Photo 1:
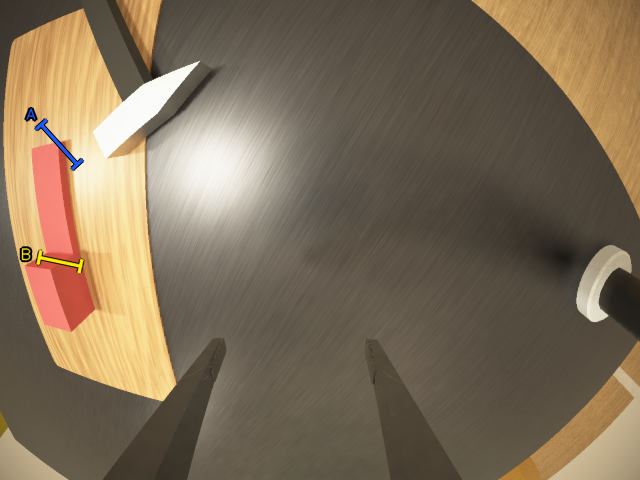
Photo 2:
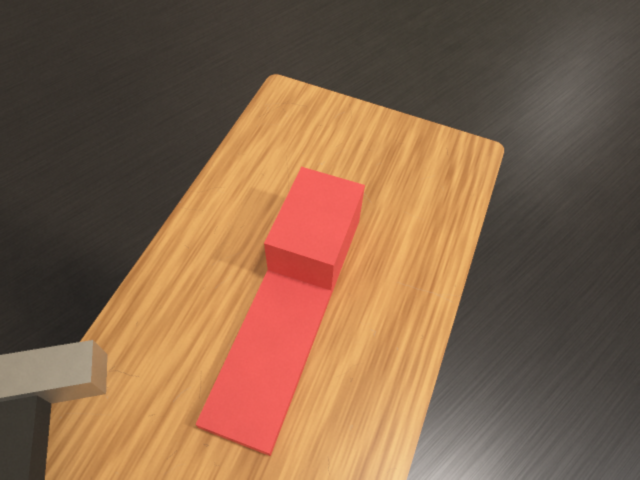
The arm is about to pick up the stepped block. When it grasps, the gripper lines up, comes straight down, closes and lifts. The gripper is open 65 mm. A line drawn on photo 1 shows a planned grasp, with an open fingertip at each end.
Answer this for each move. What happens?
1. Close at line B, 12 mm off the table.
It's held firmly, and lifts cleanly.
